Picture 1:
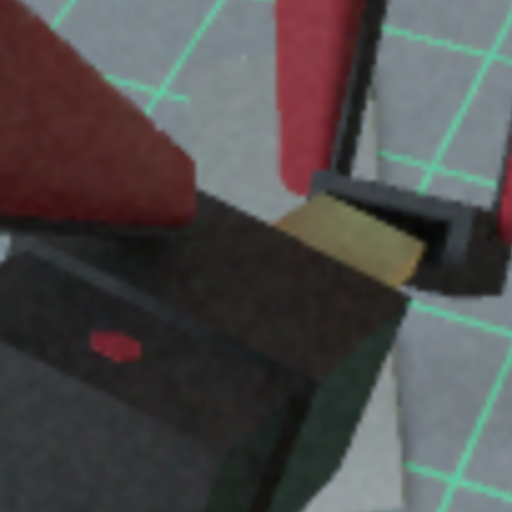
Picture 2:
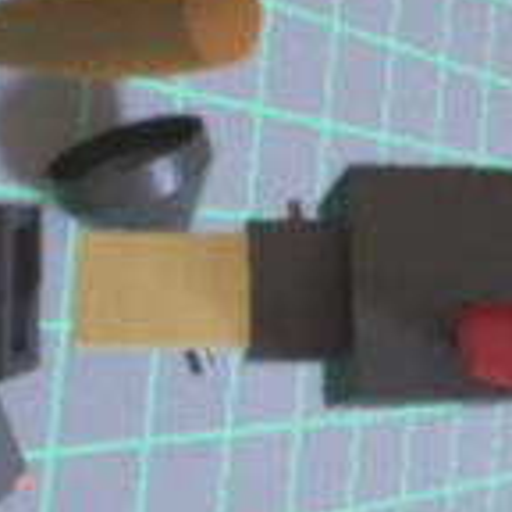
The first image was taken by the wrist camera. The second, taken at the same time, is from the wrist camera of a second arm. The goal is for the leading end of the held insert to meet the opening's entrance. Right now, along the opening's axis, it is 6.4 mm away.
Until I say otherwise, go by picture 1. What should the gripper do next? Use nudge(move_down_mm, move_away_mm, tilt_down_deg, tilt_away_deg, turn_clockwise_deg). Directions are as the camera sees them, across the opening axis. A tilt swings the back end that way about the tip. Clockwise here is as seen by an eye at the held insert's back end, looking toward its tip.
nudge(-0.2, 0.1, -17, -2, -14)
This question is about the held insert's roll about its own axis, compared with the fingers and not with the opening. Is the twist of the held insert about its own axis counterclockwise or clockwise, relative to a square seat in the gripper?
clockwise
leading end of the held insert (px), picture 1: (368,233)
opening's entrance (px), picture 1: (383,233)
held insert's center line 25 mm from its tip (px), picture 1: (281,297)
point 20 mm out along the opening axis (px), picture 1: (328,227)
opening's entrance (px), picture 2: (24,289)
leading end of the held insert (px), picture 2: (73,290)
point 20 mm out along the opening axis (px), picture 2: (181,295)
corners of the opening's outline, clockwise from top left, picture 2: (15,225), (35,224), (32,349), (12,356)
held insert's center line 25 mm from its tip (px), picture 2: (274,291)
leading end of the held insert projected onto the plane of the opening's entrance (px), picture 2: (24,288)
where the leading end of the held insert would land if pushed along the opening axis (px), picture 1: (384,234)
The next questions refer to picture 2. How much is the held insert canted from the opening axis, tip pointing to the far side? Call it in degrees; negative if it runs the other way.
-17
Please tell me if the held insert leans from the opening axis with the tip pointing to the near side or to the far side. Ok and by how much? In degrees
17° to the near side
